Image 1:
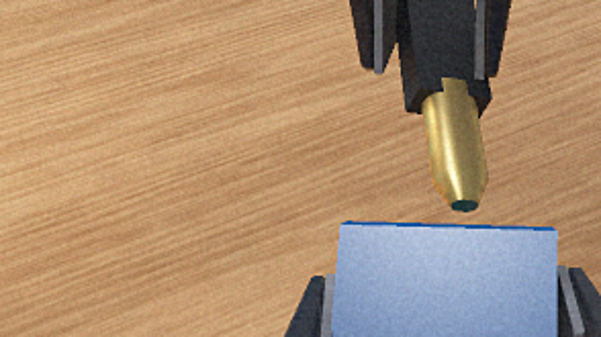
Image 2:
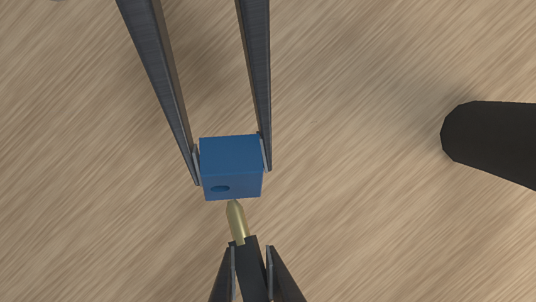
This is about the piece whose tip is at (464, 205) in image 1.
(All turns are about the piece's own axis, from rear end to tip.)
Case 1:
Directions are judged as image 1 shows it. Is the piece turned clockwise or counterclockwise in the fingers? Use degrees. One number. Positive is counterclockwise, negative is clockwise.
-24
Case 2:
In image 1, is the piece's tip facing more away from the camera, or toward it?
Toward
